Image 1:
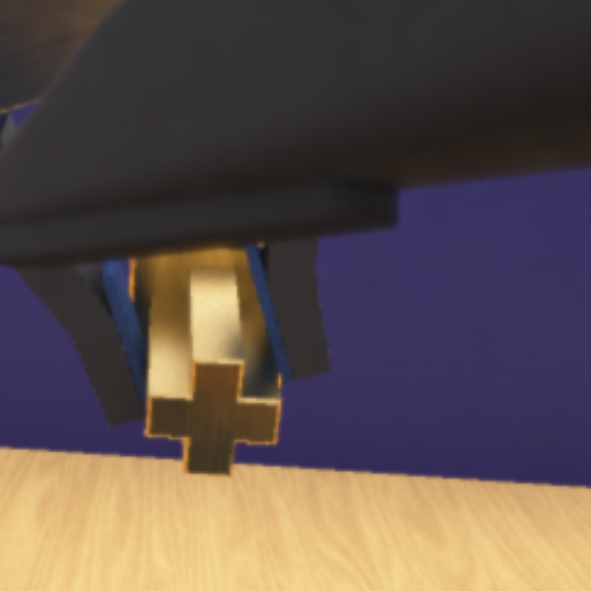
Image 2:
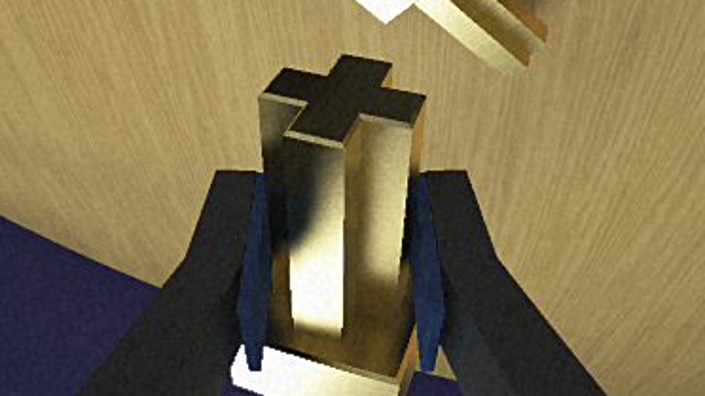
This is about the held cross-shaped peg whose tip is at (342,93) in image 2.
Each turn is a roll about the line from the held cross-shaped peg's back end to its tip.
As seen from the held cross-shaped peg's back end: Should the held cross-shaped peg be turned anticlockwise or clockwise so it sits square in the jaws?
Clockwise
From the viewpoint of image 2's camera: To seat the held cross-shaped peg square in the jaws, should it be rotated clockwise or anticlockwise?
Anticlockwise
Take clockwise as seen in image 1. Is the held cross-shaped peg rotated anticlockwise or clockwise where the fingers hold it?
Clockwise
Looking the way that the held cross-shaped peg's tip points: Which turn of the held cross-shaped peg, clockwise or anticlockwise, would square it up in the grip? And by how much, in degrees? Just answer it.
Clockwise, 20 deg
